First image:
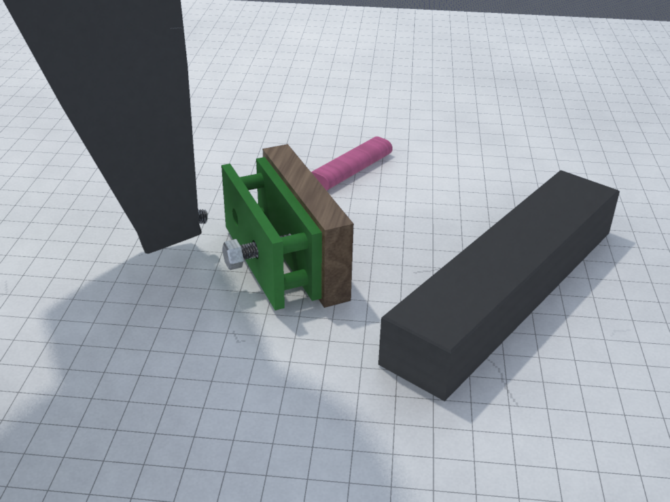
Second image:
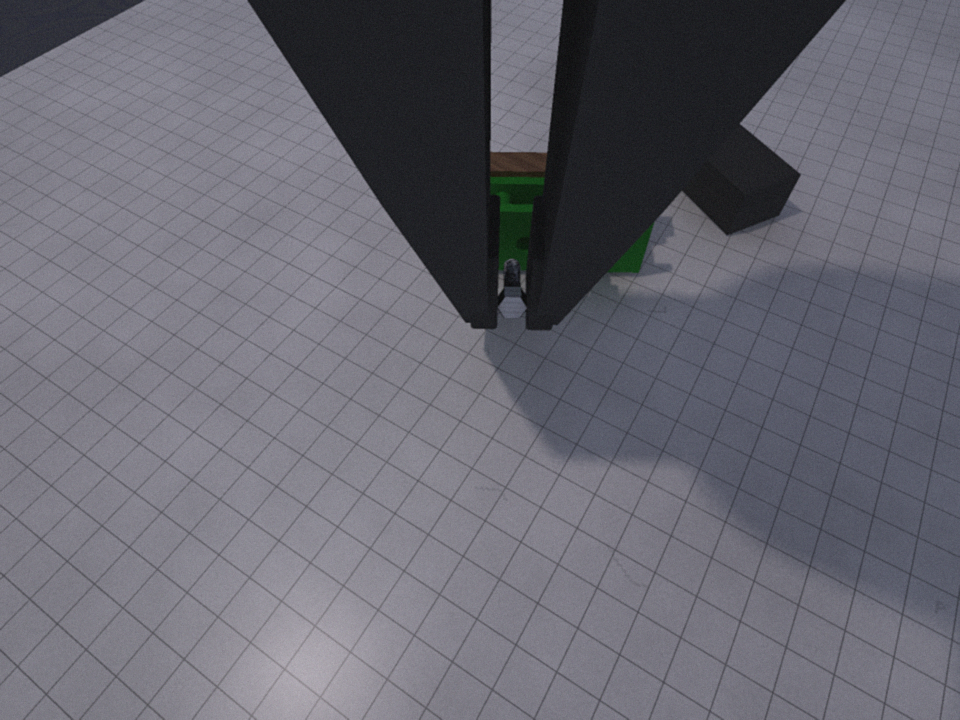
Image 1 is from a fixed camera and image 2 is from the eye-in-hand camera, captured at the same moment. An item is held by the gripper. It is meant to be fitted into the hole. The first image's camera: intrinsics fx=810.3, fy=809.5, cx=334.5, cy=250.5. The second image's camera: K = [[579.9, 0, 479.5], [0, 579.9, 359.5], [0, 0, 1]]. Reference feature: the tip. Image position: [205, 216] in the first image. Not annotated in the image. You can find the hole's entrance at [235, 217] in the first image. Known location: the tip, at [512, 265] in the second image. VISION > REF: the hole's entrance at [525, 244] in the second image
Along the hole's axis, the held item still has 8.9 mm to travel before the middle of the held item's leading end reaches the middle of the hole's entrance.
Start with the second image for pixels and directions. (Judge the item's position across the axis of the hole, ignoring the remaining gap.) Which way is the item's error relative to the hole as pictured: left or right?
Left
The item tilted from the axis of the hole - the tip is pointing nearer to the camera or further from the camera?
Further
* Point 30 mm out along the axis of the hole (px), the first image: [144, 236]
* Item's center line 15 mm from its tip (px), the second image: [512, 293]
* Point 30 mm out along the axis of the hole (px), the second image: [526, 321]
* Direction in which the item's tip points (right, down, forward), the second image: [0.04, -0.65, 0.76]
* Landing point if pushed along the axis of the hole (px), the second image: [512, 244]
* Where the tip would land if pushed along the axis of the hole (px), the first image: [231, 211]
